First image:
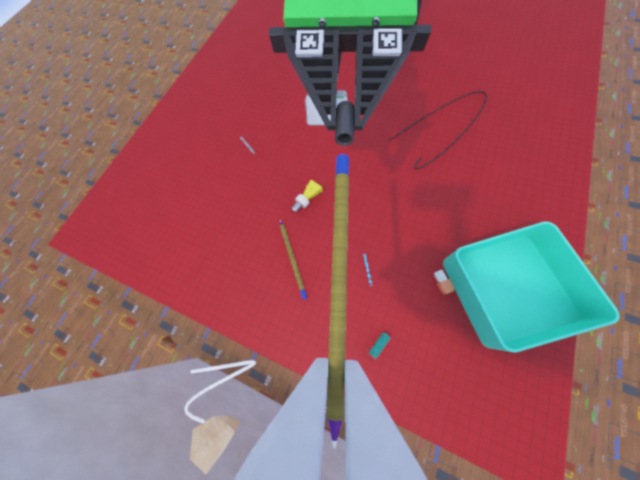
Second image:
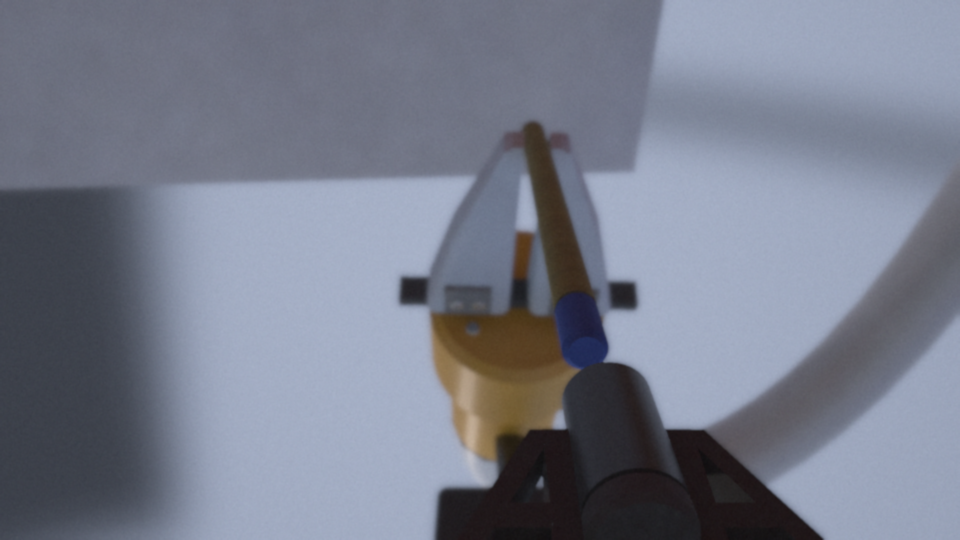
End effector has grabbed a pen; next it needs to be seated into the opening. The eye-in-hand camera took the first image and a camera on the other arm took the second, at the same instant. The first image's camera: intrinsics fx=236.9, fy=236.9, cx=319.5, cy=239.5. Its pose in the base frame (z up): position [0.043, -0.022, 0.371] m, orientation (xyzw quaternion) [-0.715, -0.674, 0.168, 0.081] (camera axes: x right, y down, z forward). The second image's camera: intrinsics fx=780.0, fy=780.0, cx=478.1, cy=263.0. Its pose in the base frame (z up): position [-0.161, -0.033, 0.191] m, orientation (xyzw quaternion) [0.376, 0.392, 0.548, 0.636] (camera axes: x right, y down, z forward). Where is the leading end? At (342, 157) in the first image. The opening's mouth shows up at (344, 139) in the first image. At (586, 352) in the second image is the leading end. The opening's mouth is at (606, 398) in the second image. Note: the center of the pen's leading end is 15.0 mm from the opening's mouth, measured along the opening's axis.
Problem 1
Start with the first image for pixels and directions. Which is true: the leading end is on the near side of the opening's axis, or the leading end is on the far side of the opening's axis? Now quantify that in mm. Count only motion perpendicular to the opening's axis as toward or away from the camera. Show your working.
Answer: Leading end at (342, 157), opening at (344, 139)
Gap along the axis ≈ 15.0 mm
Pushed straight in, it lands at (343, 137)
Its miss has a component of 1.7 px to the near side
Scale that way ≈ 1.18 px/mm
Offset = 1.7 / 1.18 = 1.4 mm
Answer: near side, 1.4 mm
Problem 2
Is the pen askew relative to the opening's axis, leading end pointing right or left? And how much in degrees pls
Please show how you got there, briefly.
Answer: Leading end at (342, 157)
50 mm back along its center line: (340, 233)
If it were straight, that would be at (340, 233)
The difference has a component of 0.0 px right
At about 1.87 px/mm, that's 0.0 / 1.87 = 0.0 mm
Its back end leans asin(0.0 / 50) = 0° that way
Answer: 0°
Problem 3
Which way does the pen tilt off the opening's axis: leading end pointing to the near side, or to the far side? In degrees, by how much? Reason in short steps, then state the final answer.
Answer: Leading end at (342, 157)
50 mm back along its center line: (340, 233)
If it were straight, that would be at (340, 233)
The difference has a component of 0.2 px to the far side
At about 0.7 px/mm, that's 0.2 / 0.7 = 0.3 mm
Its back end leans asin(0.3 / 50) = 0° that way
Answer: 0°
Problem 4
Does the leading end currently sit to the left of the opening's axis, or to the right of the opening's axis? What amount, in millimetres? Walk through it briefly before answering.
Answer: Leading end at (342, 157), opening at (344, 139)
Gap along the axis ≈ 15.0 mm
Pushed straight in, it lands at (343, 137)
Its miss has a component of 1.1 px left
Scale that way ≈ 1.58 px/mm
Offset = 1.1 / 1.58 = 0.7 mm
Answer: left, 0.7 mm
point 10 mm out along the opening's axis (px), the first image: (344, 152)
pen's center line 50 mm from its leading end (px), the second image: (556, 232)
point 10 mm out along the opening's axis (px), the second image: (596, 361)
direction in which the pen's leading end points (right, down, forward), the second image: [0.00, 0.41, -0.91]
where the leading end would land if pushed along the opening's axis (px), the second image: (599, 407)
